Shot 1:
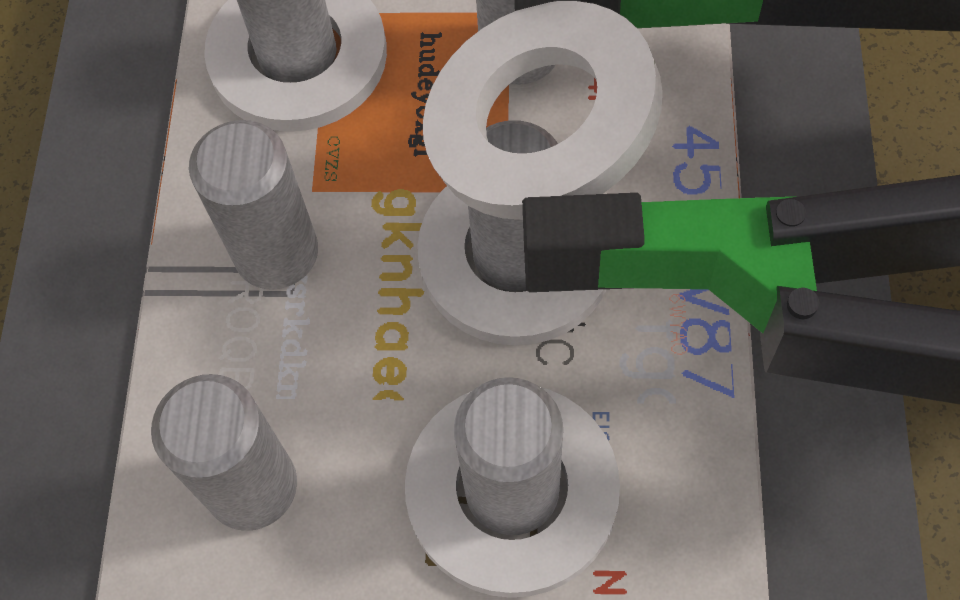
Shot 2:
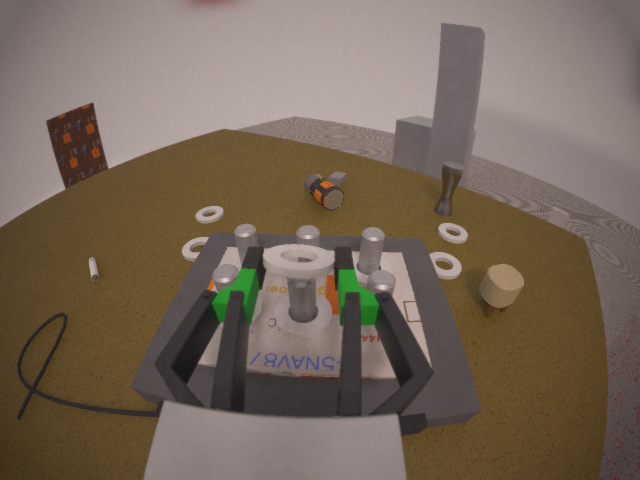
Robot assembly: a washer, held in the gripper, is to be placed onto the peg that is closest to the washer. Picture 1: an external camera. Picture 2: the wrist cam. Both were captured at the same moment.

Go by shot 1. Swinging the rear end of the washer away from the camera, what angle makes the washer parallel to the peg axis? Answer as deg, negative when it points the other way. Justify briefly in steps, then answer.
Bottom at [544, 116]
10 mm back along its center line: [525, 81]
If it were straight, that would be at [545, 82]
The difference has a component of 3.3 px farther from the camera
At about 5.1 px/mm, that's 3.3 / 5.1 = 0.6 mm
Its rear end leans asin(0.6 / 10) = 3° that way, so its bottom points closer to the camera
=> -3

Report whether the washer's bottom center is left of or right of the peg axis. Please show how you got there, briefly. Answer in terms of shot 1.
Bottom at [544, 116], peg at [513, 157]
Gap along the axis ≈ 14.2 mm
Pushed straight on, it lands at [544, 158]
Its miss has a component of 31.1 px right
Scale that way ≈ 5.49 px/mm
Offset = 31.1 / 5.49 = 5.7 mm
=> Right

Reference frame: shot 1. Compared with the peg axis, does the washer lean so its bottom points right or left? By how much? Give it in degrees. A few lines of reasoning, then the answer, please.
Bottom at [544, 116]
10 mm back along its center line: [525, 81]
If it were straight, that would be at [545, 82]
The difference has a component of 19.4 px left
At about 6.08 px/mm, that's 19.4 / 6.08 = 3.2 mm
Its rear end leans asin(3.2 / 10) = 19° that way, so its bottom points right
=> Right, 19°

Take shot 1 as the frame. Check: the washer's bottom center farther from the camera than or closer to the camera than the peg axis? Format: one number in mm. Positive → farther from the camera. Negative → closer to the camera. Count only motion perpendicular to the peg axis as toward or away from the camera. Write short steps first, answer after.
Shot 1: bottom at [544, 116], peg at [513, 157]
Shot 2: bottom at [298, 263], peg at [301, 274]
Let g be the gap along the axis, d the offset away from shot 1's camera, and s the offset to the right in shot 1
s ≈ 5.7 mm
In shot 1 it looks 6.8 mm out along the axis: 0.51 g + 0.86 d - 0.02 s = 6.8
In shot 2 it looks 6.6 mm out along the axis: 0.73 g - 0.08 d - 0.67 s = 6.6
Solving: g = 14.2 mm, d = -0.4 mm
=> -0.4
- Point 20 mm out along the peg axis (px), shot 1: [511, 95]
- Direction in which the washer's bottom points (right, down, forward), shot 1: [0.36, 0.44, 0.82]
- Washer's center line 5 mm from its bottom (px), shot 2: [299, 255]
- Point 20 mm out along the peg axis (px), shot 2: [299, 249]
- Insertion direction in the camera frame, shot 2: [0.00, 0.81, 0.58]
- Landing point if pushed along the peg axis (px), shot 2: [299, 281]
